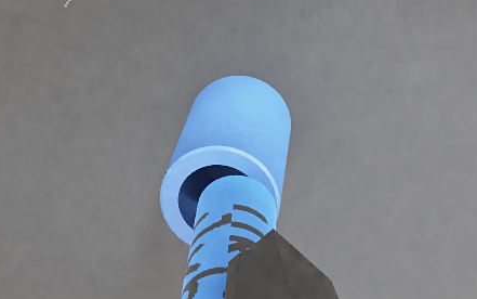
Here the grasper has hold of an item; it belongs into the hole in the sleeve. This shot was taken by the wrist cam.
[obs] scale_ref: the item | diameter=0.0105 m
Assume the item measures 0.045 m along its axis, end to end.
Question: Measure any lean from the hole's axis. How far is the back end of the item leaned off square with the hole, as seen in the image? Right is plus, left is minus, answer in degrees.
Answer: 3°
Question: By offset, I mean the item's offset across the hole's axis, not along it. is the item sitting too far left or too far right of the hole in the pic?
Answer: too far right
